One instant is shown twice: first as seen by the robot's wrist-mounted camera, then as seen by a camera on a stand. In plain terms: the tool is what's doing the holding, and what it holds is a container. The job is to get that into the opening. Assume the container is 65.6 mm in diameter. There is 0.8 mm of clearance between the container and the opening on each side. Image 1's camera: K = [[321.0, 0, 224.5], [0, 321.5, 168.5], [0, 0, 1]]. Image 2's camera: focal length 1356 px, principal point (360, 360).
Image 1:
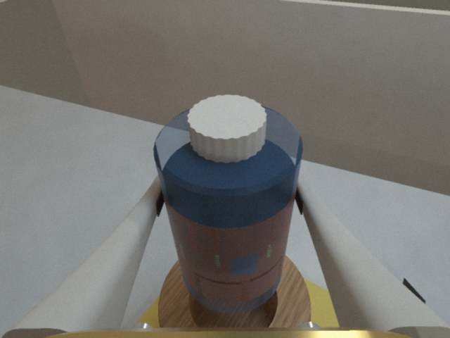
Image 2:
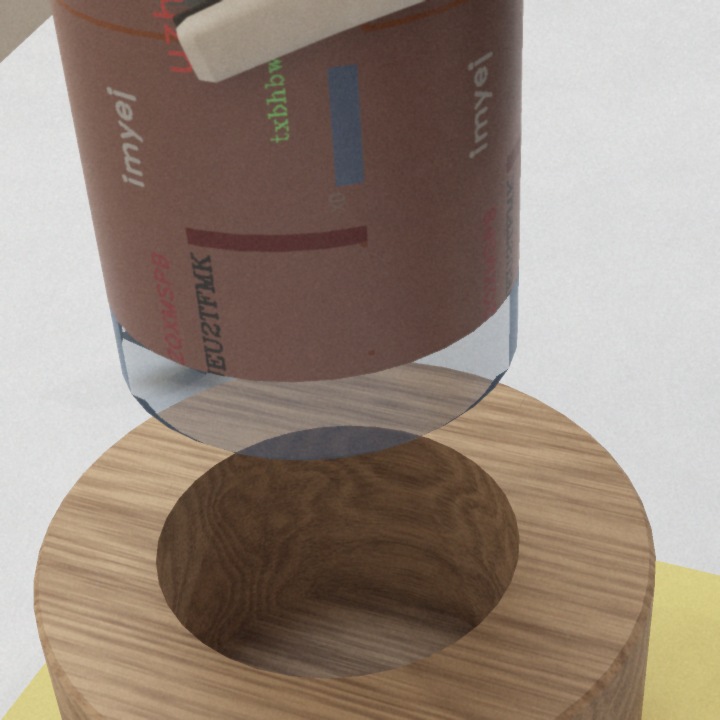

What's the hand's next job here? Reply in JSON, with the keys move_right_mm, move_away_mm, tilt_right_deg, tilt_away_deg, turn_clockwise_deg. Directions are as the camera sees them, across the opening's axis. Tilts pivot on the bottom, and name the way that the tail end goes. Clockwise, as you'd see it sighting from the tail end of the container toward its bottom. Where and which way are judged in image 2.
{"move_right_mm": 0.1, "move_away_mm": 0.0, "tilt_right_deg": 0, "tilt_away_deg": 0, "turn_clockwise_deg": 0}
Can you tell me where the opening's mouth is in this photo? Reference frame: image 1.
(233, 296)
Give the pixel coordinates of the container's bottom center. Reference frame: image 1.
(231, 265)
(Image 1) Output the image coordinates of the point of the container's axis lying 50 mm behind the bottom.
(230, 217)
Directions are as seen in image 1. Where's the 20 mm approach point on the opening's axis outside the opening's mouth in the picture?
(232, 283)
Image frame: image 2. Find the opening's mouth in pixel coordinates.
(337, 538)
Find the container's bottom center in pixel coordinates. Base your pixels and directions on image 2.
(319, 341)
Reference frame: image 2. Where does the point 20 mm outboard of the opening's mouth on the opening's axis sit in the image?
(330, 455)
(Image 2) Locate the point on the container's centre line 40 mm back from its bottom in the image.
(300, 121)
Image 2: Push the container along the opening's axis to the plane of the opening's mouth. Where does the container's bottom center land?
(336, 538)
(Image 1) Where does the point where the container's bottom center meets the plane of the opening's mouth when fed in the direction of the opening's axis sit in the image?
(233, 296)
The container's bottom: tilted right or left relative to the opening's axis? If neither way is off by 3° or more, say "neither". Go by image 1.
neither
